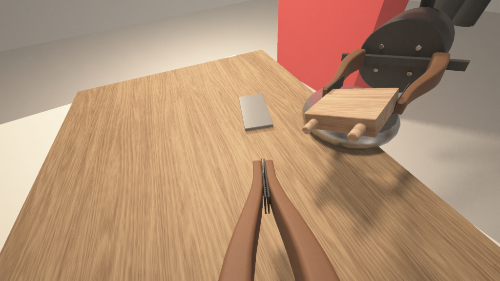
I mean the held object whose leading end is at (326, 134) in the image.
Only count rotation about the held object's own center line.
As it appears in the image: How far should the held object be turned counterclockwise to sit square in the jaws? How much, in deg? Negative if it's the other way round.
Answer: -12

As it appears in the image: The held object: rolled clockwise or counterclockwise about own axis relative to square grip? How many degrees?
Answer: counterclockwise, 12°

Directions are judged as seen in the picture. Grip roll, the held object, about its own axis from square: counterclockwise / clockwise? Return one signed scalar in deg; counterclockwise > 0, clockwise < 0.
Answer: +12

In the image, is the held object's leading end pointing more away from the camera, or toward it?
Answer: toward
